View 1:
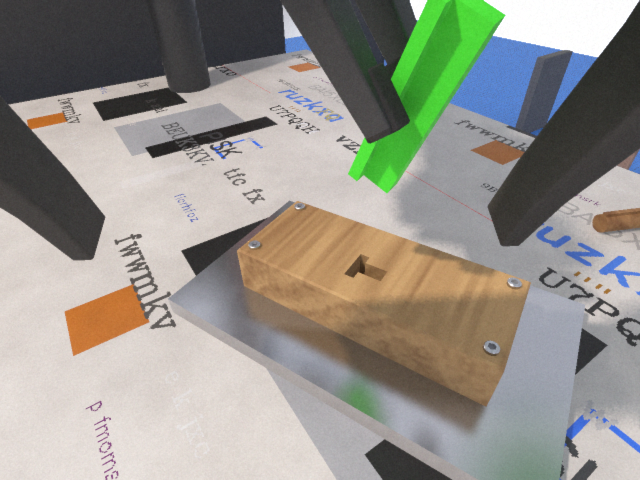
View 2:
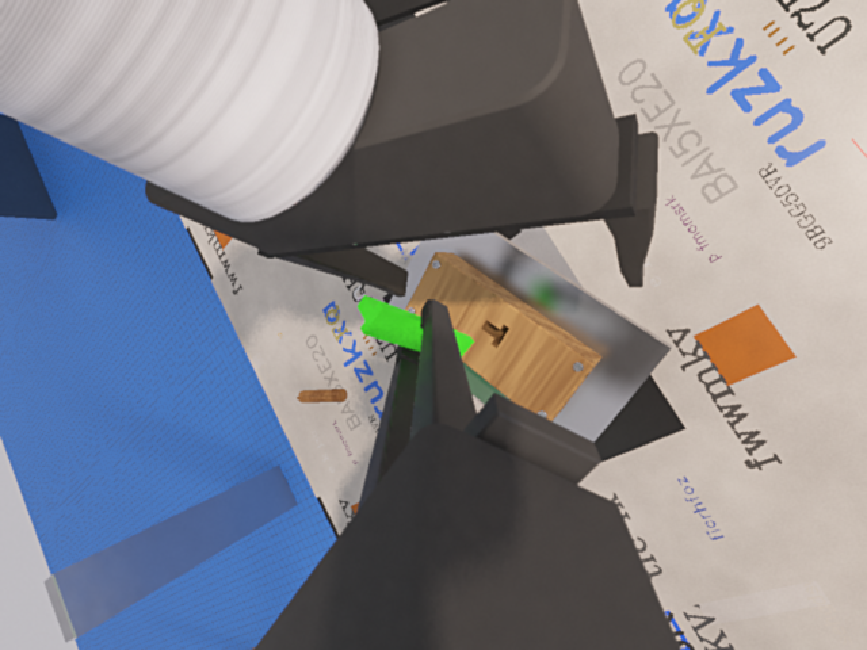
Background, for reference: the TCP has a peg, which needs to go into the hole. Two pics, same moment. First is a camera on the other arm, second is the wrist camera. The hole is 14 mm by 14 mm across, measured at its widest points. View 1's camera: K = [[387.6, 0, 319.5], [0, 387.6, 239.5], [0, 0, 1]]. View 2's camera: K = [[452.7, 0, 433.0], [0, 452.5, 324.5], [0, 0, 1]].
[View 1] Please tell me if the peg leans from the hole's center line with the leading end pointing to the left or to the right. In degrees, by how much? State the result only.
Left, 17°
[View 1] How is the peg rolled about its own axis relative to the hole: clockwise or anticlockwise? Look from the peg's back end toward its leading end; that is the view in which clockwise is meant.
Clockwise
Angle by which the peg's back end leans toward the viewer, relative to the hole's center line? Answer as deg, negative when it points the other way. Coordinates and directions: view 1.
19
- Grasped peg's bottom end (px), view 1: [375, 176]
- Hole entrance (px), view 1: [368, 269]
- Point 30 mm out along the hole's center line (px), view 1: [373, 207]
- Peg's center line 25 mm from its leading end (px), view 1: [407, 119]
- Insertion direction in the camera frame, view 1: [0.02, 0.77, 0.63]
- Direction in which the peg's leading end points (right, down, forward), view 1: [-0.23, 0.48, 0.85]
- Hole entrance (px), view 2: [493, 331]
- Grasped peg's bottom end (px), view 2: [458, 342]
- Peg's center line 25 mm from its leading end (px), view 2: [423, 330]
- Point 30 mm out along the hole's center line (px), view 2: [470, 339]
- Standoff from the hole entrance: 42.6 mm
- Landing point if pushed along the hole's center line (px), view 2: [493, 331]
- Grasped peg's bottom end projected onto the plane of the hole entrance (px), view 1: [367, 270]
